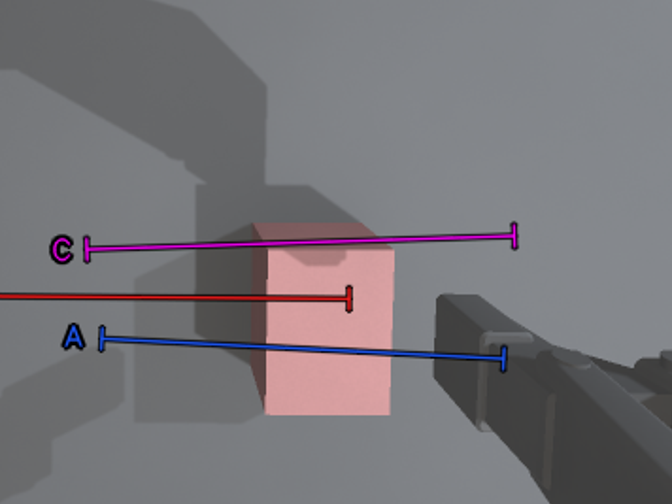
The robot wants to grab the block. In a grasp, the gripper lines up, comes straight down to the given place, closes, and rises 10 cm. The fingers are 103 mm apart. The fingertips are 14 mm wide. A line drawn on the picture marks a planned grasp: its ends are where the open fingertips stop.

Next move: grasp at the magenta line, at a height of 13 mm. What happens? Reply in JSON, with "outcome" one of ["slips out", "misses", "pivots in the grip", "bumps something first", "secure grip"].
{"outcome": "secure grip"}
